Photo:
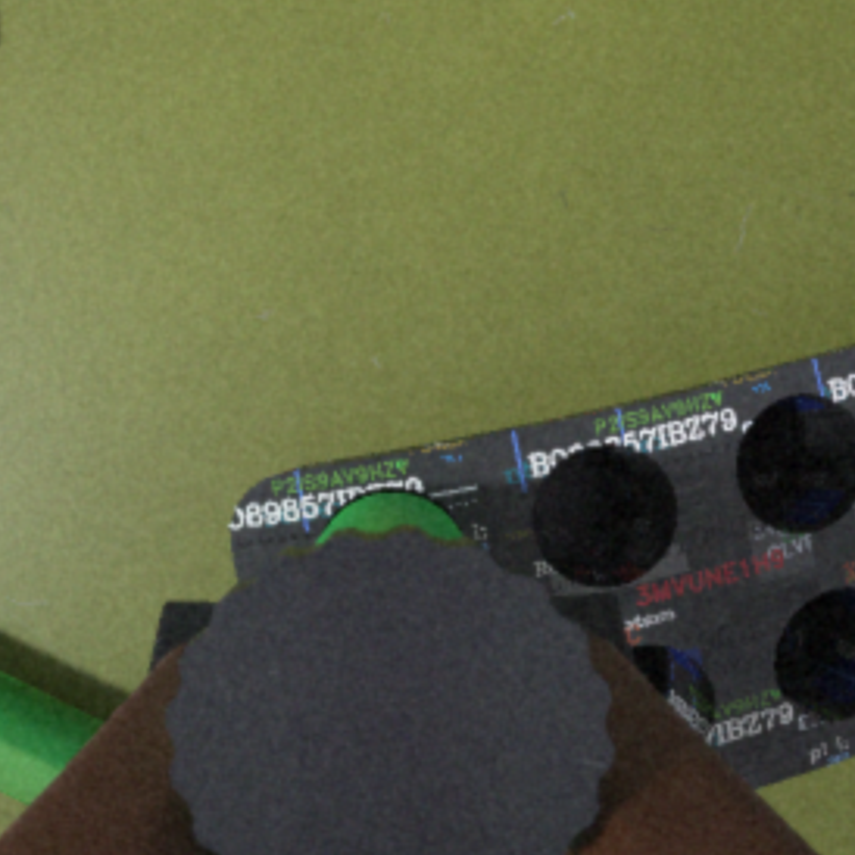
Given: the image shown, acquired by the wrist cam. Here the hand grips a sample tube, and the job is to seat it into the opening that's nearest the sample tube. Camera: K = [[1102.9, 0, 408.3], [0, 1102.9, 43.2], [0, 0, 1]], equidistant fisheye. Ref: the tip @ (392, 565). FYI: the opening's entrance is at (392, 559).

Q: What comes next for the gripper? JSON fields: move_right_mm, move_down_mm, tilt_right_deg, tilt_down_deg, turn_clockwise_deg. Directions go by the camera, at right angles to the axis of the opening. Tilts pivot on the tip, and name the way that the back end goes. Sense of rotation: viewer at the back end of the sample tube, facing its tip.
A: {"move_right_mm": 0.0, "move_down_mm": -0.2, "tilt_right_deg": 0, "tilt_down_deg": 0, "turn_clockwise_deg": 0}

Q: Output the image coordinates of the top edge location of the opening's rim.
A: (392, 486)

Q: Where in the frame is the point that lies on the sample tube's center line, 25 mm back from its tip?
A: (392, 586)

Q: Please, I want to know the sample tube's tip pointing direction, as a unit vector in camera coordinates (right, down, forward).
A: [-0.01, 0.35, 0.94]

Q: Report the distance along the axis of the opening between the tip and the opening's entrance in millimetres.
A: Unclear from nearly end-on: roughly 2 to 22 mm. A side view would settle it.

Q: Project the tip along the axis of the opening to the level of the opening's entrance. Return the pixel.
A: (392, 560)

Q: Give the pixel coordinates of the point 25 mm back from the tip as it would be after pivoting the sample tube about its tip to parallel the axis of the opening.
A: (392, 586)

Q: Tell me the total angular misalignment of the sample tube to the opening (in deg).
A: 0
